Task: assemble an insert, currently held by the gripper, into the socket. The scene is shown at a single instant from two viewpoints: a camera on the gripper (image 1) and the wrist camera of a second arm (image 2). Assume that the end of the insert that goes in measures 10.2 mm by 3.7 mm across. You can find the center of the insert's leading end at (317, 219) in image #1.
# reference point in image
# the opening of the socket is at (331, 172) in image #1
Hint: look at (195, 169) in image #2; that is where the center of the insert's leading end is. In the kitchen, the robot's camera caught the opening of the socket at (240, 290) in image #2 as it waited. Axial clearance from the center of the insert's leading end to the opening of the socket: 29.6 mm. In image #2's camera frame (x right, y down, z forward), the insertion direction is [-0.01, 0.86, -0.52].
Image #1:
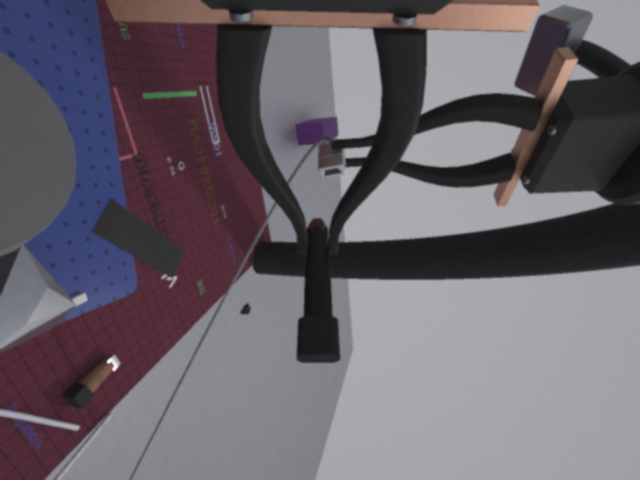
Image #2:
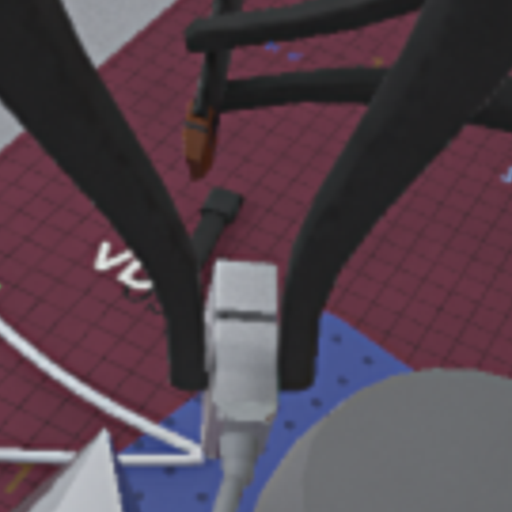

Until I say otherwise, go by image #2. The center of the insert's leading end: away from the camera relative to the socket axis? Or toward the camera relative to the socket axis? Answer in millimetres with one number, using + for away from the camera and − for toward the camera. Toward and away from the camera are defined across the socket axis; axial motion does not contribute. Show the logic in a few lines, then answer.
Image #2: leading end at (195, 169), socket at (240, 290)
Image #1: leading end at (317, 219), socket at (331, 172)
Let g be the gap along the axis, d the offset away from image #2's camera, and s the offset to the right in image #2
s ≈ -7.2 mm
In image #2 it looks 19.6 mm out along the axis: 0.83 g - 0.55 d - 0.01 s = 19.6
In image #1 it looks -8.2 mm across the axis (right is positive): -0.99 d - 0.13 s = -8.2
Solving: g = 29.6 mm, d = 9.2 mm
So: 9.2
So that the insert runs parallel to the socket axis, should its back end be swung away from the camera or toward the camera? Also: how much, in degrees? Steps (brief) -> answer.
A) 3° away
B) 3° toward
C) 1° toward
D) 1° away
Leading end at (195, 169)
30 mm back along its center line: (222, 31)
If it were straight, that would be at (199, 35)
The difference has a component of 6.4 px toward the camera
At about 4.2 px/mm, that's 6.4 / 4.2 = 1.5 mm
Its back end leans asin(1.5 / 30) = 3° that way, so its leading end points away from the camera
So: A
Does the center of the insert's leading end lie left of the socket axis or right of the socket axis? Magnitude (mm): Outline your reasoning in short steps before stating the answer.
Leading end at (195, 169), socket at (240, 290)
Gap along the axis ≈ 29.6 mm
Pushed straight in, it lands at (190, 323)
Its miss has a component of 48.7 px left
Scale that way ≈ 6.81 px/mm
Offset = 48.7 / 6.81 = 7.2 mm
So: 7.2 mm left
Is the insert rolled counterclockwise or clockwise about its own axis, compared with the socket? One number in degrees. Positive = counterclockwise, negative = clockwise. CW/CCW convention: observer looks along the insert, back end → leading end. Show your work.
Across its leading end, its midline runs from (188, 169) to (202, 169)
Matched to the socket, that would run from (188, 168) to (202, 171)
So it's rolled about 16° clockwise
So: -16
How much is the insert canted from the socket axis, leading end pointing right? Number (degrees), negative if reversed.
-8
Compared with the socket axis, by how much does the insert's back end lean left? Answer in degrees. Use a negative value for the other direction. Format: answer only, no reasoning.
-8
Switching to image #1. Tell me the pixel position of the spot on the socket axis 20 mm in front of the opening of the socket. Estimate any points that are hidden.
(331, 196)
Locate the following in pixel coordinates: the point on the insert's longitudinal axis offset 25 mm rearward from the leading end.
(317, 252)
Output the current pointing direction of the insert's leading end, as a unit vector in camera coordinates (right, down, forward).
[-0.01, -0.71, 0.70]
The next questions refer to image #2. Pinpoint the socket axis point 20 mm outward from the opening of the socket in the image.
(240, 181)
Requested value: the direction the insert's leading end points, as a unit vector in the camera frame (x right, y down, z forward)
[-0.14, 0.87, -0.47]
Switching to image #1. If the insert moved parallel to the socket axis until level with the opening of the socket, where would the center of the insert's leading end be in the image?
(318, 182)
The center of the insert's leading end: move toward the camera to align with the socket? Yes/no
yes
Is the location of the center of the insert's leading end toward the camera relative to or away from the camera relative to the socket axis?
away
